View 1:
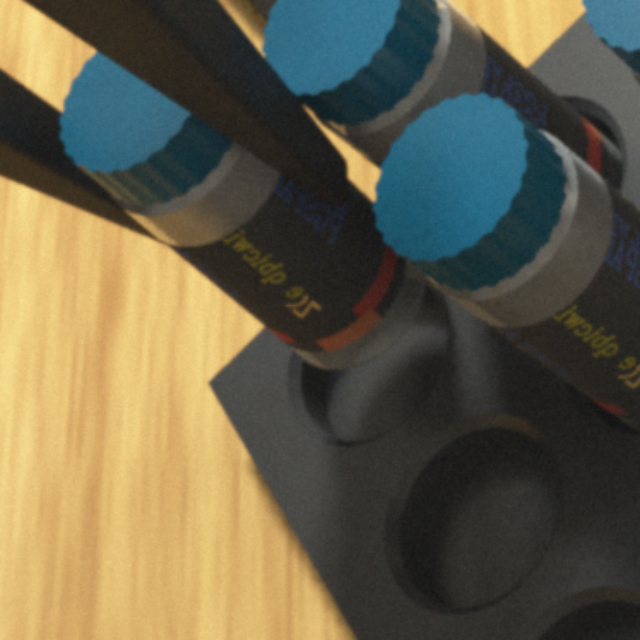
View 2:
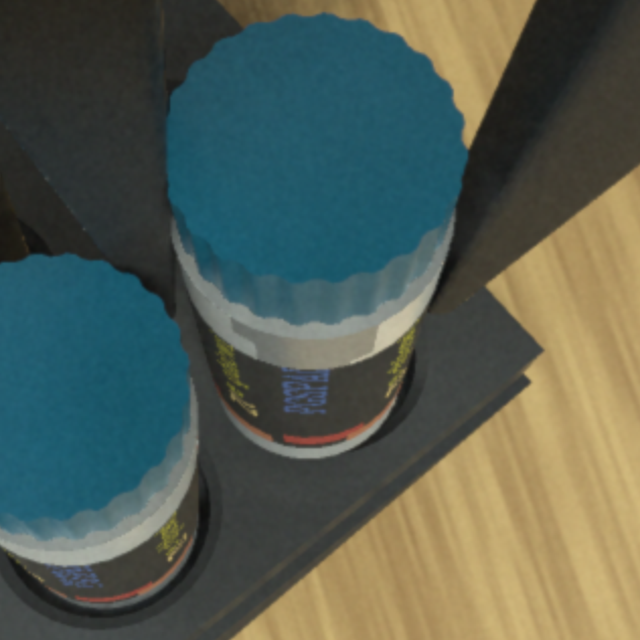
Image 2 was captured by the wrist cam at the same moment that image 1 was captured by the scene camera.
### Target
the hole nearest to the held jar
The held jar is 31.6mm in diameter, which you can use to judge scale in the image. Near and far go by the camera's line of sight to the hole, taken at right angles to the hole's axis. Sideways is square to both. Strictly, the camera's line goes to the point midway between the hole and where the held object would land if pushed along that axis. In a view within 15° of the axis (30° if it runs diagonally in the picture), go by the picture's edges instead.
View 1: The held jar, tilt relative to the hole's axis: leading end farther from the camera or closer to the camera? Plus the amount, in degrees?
3 deg farther
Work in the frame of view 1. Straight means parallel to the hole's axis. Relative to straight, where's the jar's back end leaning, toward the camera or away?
It's leaning toward the camera.
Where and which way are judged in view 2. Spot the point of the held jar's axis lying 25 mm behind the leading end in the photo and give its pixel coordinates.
(307, 322)
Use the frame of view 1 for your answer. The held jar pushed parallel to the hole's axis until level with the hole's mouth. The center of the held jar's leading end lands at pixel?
(384, 318)
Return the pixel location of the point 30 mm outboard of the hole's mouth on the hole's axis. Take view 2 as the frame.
(341, 280)
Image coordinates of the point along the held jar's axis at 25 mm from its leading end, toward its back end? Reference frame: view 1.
(294, 242)
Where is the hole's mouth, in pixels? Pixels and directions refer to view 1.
(367, 353)
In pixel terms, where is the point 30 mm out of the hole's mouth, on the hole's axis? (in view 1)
(275, 293)
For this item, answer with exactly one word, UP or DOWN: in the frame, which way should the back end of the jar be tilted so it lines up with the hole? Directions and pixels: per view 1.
DOWN
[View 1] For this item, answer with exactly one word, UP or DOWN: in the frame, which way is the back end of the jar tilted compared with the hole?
UP
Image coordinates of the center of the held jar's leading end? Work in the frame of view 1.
(360, 301)
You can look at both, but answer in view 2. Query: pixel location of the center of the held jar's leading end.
(306, 369)
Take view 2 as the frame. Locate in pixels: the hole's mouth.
(319, 347)
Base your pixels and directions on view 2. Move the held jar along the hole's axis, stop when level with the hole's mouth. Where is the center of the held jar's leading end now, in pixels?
(302, 384)
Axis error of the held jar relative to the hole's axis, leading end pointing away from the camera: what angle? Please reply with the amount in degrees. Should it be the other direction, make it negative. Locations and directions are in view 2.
4
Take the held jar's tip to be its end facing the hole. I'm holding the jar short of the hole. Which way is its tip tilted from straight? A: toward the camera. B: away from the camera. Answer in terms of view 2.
B
